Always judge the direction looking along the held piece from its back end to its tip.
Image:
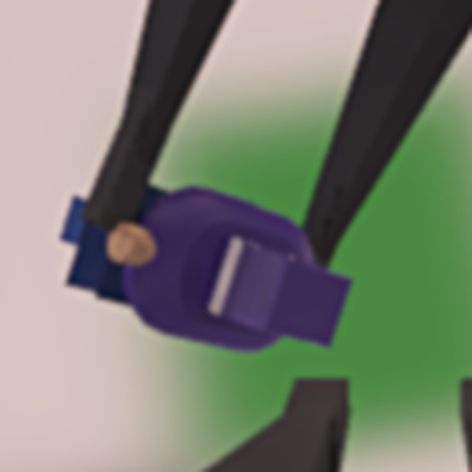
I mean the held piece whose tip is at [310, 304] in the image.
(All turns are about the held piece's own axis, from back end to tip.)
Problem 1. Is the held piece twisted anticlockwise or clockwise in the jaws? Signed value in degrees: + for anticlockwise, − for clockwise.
-6
